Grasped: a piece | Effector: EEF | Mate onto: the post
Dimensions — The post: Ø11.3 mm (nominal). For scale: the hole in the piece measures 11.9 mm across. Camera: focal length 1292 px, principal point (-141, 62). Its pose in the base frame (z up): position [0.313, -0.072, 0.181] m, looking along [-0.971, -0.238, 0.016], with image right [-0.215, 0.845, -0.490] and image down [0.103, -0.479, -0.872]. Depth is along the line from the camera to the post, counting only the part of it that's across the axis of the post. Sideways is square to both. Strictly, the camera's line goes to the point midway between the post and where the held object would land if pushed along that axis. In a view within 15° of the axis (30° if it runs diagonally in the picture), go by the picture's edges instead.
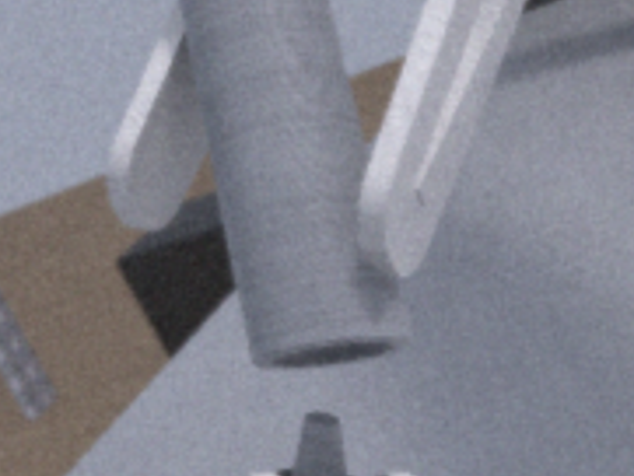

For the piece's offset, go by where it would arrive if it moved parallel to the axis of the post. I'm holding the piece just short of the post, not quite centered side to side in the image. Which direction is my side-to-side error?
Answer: Rightward.
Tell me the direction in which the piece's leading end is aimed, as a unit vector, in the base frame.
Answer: [0.46, -0.28, -0.84]
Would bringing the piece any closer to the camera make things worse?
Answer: No
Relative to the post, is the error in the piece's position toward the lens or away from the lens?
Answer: Away from the lens
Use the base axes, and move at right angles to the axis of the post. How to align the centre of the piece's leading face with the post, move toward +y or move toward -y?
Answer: -y
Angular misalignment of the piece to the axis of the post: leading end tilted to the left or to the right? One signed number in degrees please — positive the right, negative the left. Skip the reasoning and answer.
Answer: 14
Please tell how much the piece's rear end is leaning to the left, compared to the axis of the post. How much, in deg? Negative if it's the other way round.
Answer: 14
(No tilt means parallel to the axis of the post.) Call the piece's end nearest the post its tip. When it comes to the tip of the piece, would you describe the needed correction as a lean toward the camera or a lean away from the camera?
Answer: Away
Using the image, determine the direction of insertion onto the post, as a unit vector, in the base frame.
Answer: [0.00, -0.50, -0.87]
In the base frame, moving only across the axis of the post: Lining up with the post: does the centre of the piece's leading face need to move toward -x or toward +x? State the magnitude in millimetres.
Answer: +x, 2 mm
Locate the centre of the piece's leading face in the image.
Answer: (332, 355)
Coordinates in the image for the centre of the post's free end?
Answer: (322, 418)
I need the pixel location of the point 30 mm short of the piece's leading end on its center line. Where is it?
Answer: (270, 83)
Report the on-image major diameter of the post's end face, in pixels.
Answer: 36 px
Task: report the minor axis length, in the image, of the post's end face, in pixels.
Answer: 12 px
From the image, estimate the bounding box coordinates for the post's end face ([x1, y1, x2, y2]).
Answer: [304, 412, 340, 424]
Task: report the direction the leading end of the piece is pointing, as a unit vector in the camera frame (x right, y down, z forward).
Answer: [0.08, 0.91, -0.40]
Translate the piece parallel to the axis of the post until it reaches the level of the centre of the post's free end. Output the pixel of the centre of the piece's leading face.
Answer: (329, 412)
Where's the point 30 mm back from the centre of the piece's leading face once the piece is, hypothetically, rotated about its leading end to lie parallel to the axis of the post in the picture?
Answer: (342, 61)
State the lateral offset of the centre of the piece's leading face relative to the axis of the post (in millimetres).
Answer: 2 mm
